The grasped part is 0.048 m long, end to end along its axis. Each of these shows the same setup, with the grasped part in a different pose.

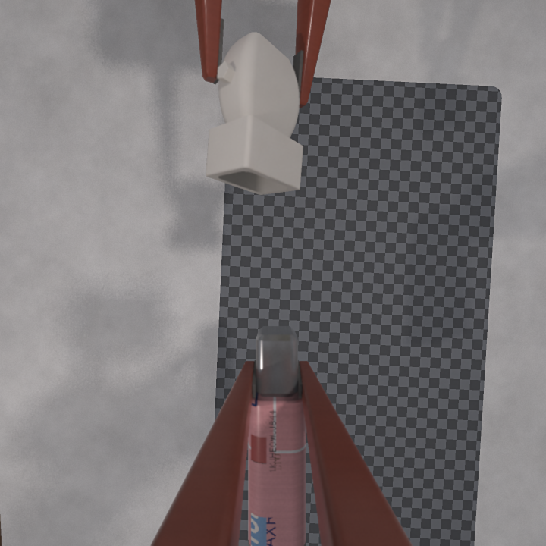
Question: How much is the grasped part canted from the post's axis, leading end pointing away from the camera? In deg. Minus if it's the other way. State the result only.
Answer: 0
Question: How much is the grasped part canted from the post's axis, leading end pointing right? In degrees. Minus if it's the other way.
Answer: -4
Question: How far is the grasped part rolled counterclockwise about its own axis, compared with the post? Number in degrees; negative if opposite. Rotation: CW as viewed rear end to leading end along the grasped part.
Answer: -41
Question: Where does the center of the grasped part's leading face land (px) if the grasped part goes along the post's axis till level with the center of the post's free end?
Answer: x=254, y=336
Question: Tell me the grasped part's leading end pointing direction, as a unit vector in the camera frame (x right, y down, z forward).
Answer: [-0.08, 1.00, 0.00]

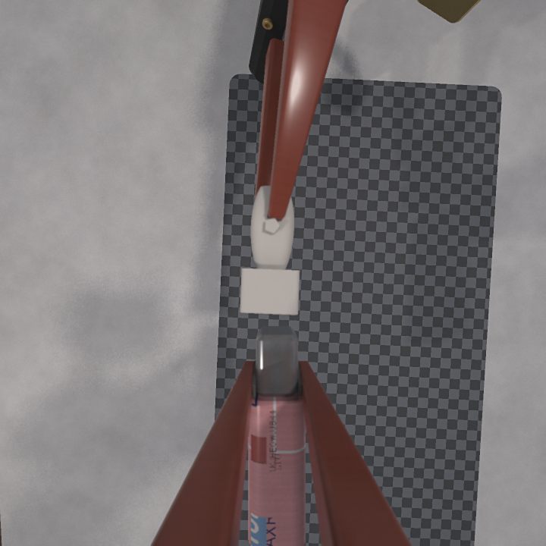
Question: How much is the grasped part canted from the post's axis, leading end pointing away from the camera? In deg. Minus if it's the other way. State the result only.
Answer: 0
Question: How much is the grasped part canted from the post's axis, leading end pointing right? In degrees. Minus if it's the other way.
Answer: -2
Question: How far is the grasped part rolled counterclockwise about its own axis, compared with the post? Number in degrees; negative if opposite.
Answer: -1
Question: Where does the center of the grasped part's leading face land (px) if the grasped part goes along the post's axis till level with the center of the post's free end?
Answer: x=269, y=330
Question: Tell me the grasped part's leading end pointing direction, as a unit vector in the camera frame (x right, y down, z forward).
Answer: [-0.04, 1.00, 0.00]

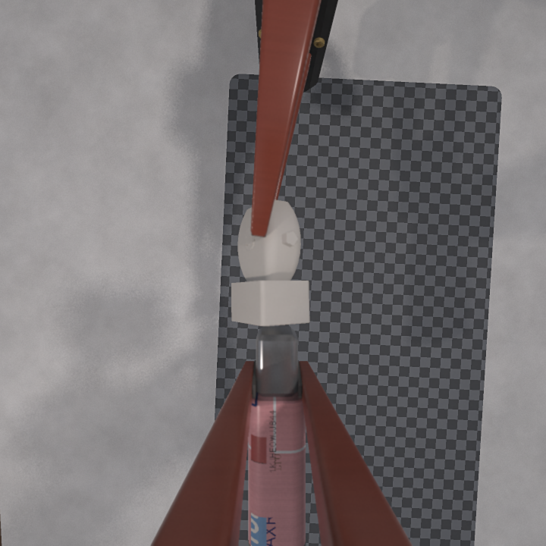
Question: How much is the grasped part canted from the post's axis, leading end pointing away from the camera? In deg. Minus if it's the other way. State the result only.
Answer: -4
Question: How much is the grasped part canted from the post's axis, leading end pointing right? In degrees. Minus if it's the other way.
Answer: 1
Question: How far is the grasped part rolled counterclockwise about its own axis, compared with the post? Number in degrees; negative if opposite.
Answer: 30
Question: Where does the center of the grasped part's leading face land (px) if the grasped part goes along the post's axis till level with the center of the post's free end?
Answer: x=268, y=330
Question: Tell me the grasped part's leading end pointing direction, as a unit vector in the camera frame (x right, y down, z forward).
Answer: [0.02, 1.00, -0.06]

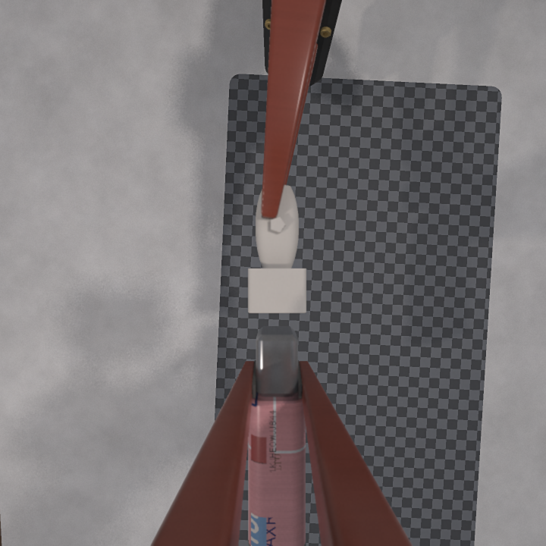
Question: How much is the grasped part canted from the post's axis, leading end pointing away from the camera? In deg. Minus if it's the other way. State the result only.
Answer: 0
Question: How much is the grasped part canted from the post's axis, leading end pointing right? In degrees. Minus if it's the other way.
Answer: 0
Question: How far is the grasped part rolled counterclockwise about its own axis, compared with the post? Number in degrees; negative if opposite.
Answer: 0
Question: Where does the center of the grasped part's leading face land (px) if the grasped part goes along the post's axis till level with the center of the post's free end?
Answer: x=276, y=330
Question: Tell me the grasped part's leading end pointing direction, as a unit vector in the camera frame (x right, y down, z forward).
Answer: [0.00, 1.00, 0.00]

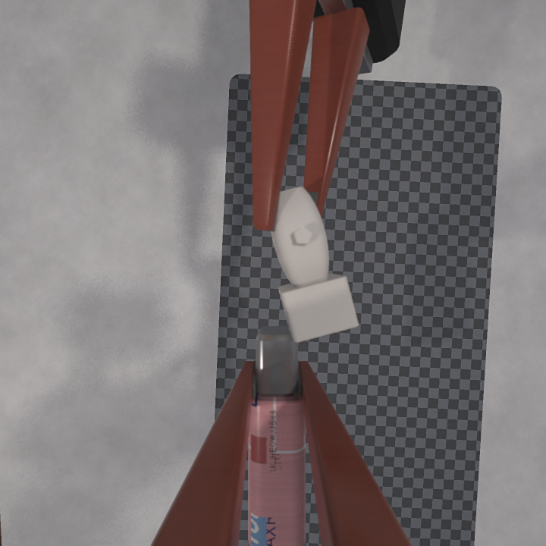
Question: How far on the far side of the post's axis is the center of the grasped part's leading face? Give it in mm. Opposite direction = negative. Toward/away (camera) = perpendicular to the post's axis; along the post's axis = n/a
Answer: -15.2
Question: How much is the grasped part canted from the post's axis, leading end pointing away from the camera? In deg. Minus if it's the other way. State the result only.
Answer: 3
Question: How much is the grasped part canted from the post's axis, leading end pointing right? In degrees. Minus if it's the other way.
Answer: 15
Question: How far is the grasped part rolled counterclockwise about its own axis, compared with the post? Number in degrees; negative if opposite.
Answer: 1
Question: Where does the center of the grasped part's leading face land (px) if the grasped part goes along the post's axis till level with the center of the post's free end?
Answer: x=319, y=338
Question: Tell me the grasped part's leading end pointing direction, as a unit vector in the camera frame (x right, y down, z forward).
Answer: [0.25, 0.97, 0.03]

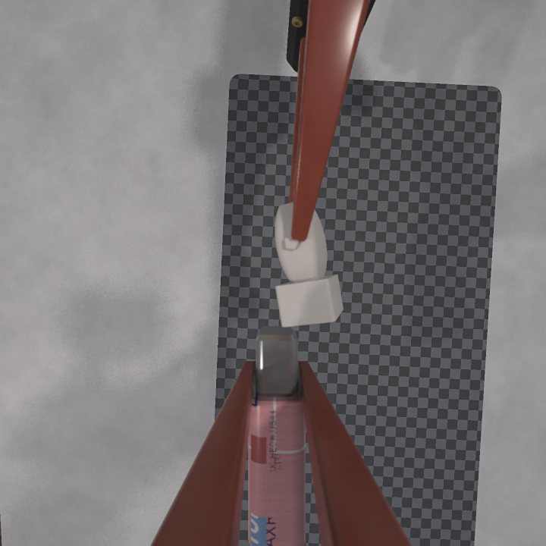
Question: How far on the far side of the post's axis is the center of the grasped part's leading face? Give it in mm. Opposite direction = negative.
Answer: 6.0
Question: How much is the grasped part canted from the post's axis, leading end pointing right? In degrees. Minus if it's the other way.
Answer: 9
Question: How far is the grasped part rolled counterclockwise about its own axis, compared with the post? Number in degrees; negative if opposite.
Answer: -18
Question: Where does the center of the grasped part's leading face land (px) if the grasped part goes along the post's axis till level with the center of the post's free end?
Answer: x=314, y=328
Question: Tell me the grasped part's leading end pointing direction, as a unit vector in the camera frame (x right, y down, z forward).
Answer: [0.16, 0.99, 0.00]

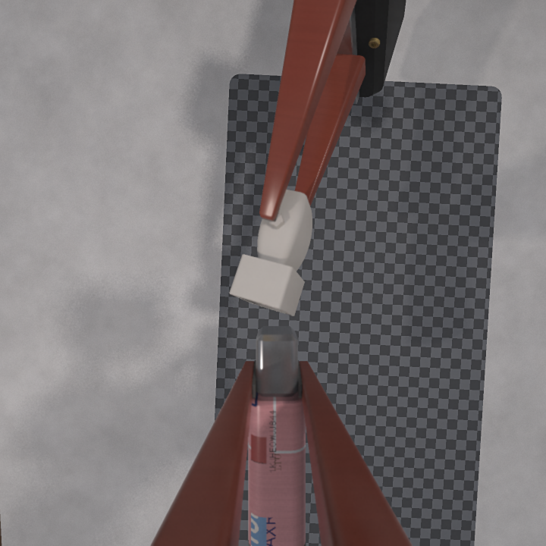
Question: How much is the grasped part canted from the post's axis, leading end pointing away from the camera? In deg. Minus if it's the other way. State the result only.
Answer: -9
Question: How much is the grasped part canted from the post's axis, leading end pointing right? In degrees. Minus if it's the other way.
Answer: -18
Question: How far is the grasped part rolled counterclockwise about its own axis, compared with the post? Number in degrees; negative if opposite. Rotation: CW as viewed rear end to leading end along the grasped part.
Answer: -17
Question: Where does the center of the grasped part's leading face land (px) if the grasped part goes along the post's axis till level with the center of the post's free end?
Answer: x=263, y=328
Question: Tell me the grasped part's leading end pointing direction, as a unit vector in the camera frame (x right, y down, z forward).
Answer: [-0.30, 0.94, -0.14]

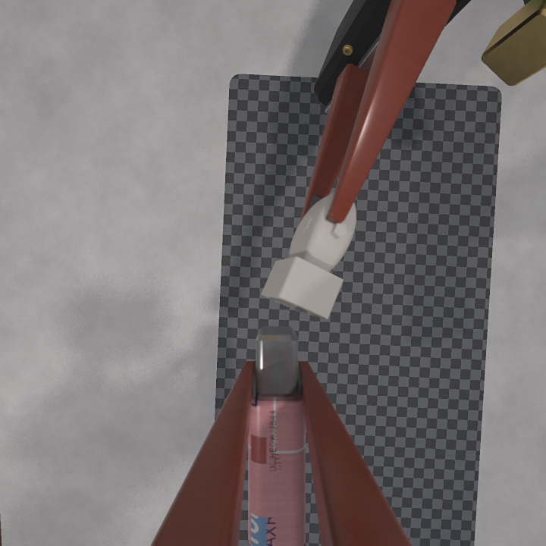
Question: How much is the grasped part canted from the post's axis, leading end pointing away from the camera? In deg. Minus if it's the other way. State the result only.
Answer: -10
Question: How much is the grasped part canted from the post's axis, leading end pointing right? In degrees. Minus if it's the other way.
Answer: -23
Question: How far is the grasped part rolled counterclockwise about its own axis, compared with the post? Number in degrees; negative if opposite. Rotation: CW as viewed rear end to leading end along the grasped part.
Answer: 15
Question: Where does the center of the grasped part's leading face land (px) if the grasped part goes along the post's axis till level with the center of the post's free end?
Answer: x=291, y=329
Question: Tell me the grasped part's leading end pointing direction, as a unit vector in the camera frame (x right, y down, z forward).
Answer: [-0.40, 0.91, -0.14]
